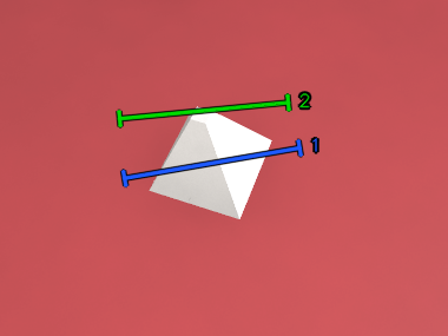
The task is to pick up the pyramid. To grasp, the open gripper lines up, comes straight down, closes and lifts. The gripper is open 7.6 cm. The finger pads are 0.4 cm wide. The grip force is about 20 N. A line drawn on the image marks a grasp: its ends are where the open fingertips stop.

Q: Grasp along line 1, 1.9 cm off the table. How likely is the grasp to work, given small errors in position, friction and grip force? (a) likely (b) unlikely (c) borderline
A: b
